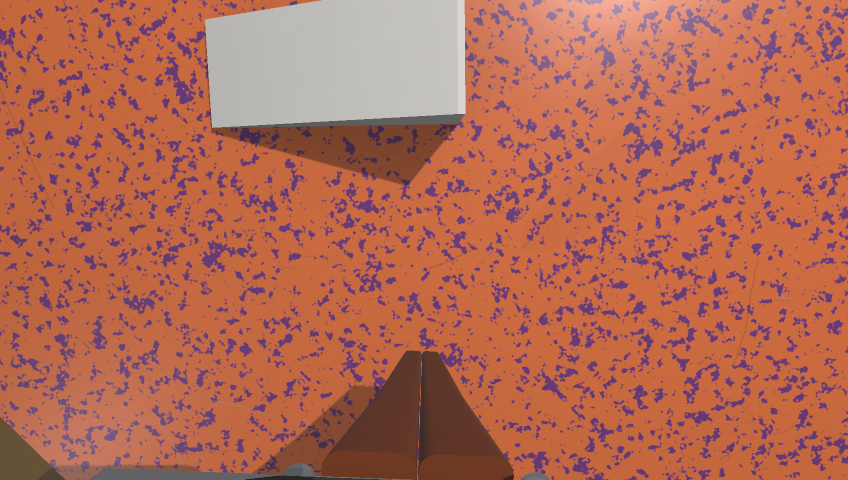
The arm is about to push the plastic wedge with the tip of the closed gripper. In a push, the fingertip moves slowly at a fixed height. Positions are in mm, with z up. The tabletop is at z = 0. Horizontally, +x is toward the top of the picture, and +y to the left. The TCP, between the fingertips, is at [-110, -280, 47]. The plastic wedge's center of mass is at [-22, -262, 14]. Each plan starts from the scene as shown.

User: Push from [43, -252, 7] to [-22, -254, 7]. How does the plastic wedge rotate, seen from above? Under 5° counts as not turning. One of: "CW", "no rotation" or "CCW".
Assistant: CCW

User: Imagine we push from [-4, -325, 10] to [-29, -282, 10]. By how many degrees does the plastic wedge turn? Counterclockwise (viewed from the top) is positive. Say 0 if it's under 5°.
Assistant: -10

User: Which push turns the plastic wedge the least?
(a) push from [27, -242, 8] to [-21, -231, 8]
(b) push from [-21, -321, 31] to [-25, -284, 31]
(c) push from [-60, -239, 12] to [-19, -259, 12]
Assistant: (b)

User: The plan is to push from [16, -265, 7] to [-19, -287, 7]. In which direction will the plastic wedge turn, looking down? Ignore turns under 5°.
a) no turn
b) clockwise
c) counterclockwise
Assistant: b

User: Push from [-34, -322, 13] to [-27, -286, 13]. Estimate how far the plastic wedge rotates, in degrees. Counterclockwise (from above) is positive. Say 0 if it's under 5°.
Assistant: 0

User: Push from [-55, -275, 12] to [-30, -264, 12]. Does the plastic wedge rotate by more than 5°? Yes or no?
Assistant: No
